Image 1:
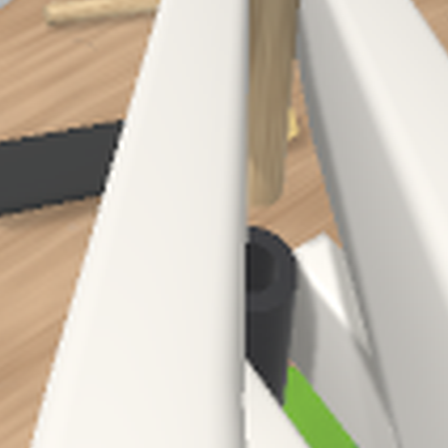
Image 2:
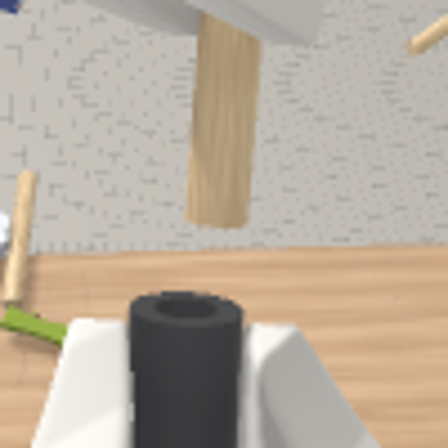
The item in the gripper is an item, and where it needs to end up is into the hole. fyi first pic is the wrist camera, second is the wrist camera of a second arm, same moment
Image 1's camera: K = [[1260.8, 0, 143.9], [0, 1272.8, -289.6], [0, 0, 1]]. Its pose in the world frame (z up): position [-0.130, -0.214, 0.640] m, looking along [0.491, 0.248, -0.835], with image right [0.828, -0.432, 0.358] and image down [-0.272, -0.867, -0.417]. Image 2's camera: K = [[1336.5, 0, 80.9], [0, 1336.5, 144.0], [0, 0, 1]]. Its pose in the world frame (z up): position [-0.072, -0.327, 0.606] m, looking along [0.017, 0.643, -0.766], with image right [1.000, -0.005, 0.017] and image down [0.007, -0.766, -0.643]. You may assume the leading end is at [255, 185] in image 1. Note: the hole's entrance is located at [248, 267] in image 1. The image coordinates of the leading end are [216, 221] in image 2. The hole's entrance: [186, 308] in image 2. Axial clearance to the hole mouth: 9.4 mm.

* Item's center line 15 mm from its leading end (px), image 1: [261, 96]
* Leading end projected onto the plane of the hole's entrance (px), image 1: [251, 234]
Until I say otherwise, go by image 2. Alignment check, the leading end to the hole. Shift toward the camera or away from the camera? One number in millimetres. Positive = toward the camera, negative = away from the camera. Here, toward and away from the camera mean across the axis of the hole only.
+4.2
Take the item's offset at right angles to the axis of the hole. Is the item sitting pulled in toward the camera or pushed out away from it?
Pushed out away from the camera, 4.2 mm.
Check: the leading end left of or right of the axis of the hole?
Right
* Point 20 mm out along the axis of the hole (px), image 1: [257, 158]
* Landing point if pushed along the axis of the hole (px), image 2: [212, 299]
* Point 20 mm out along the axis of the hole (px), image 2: [193, 138]
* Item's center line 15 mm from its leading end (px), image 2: [225, 94]
